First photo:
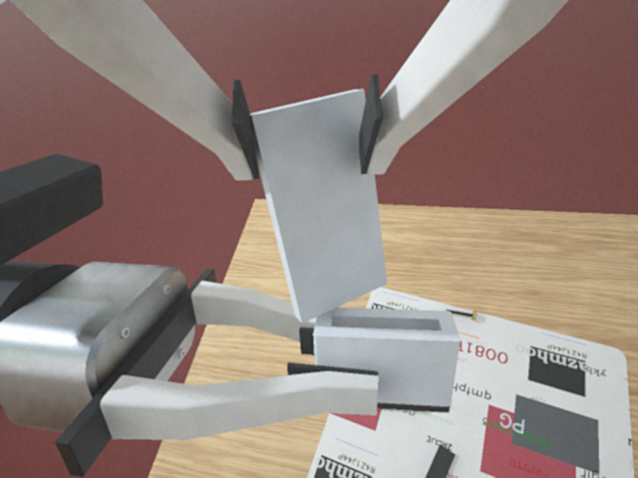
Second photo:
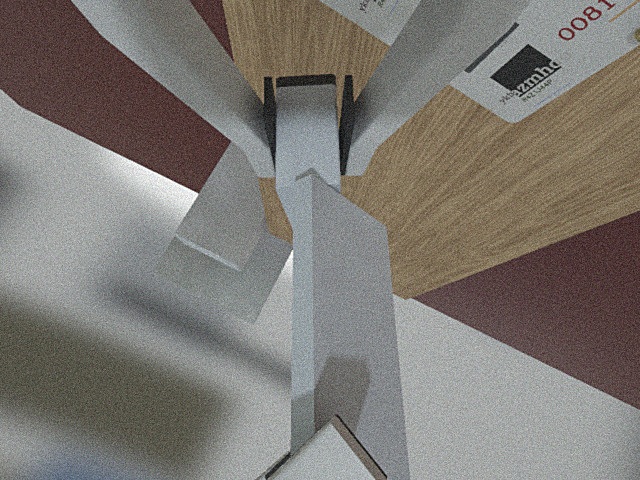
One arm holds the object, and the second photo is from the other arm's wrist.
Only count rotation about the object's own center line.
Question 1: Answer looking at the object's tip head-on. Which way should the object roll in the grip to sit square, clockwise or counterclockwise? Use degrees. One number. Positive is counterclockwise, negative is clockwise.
26

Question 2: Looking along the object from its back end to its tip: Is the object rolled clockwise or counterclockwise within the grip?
counterclockwise

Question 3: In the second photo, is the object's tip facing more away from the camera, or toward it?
away
